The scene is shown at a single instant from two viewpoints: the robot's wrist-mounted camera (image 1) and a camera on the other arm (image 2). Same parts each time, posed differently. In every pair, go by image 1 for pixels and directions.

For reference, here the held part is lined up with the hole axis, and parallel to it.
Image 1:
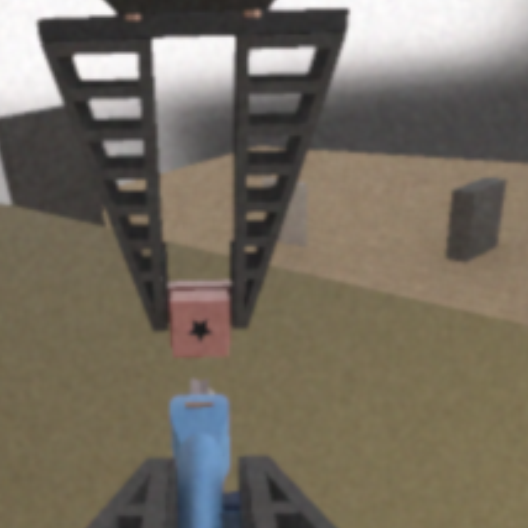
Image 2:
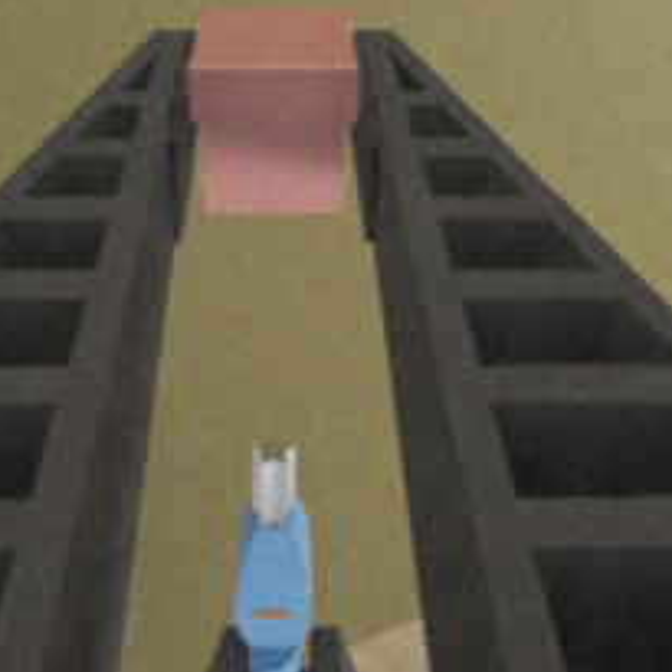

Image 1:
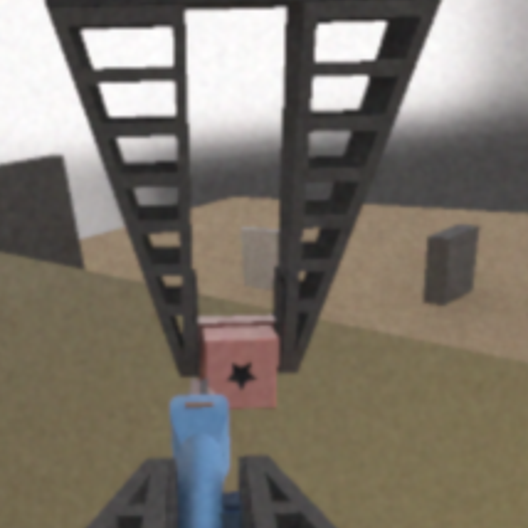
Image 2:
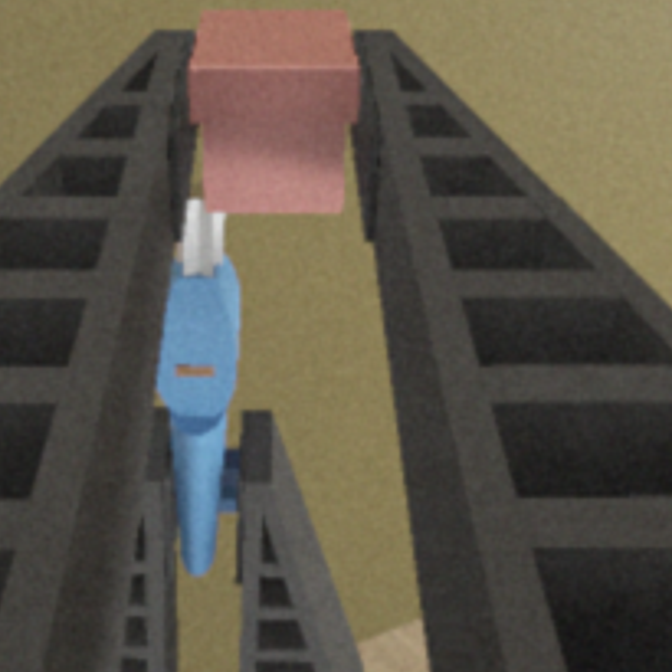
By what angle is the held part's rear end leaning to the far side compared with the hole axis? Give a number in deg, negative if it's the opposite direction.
3
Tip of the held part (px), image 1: (200, 388)
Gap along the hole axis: 4 mm

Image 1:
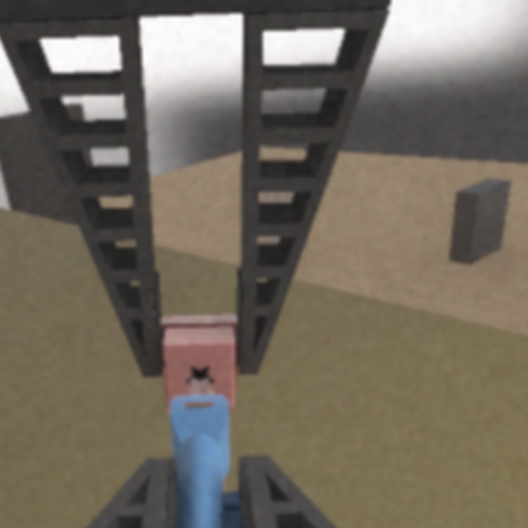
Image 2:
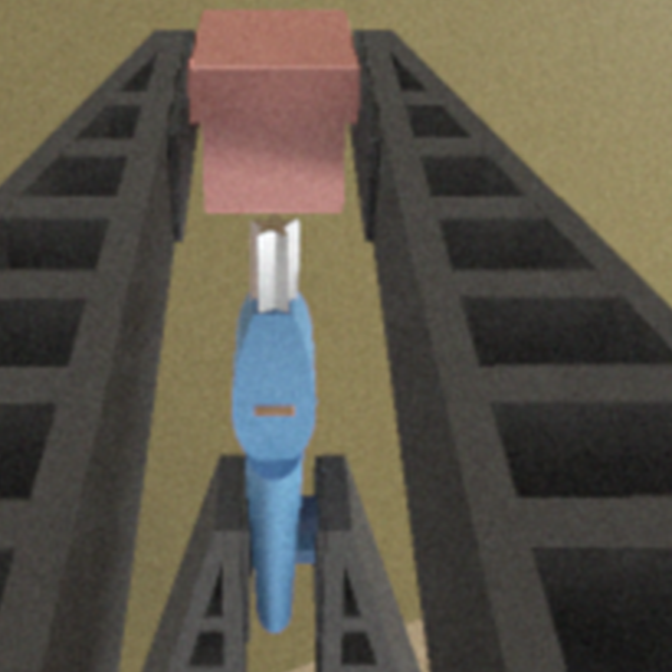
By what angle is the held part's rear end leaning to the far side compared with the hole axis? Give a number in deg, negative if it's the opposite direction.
0
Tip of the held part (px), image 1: (200, 388)
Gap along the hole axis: 9 mm
